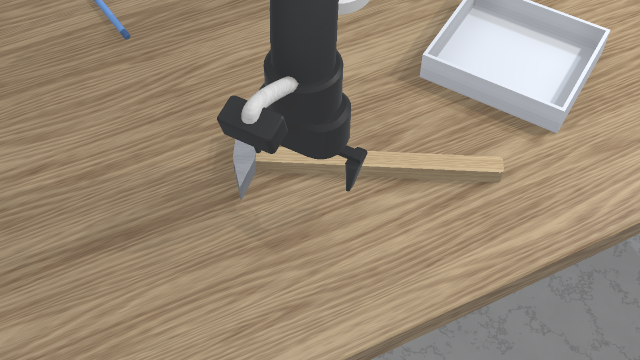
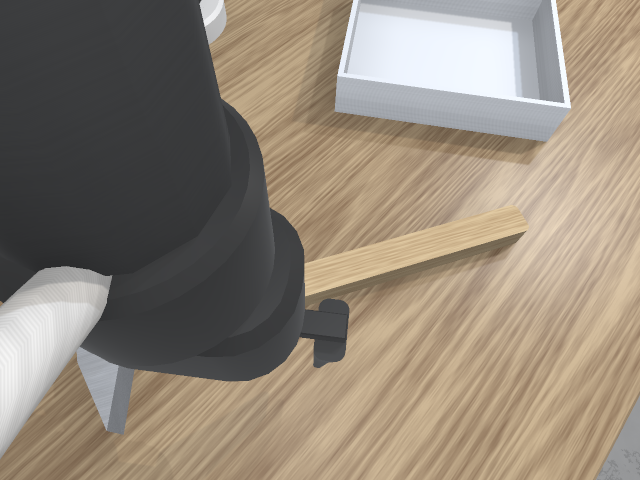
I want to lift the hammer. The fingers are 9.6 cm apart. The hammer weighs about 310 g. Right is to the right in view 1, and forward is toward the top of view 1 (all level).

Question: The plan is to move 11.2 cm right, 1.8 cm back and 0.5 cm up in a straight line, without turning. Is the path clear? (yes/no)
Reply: yes
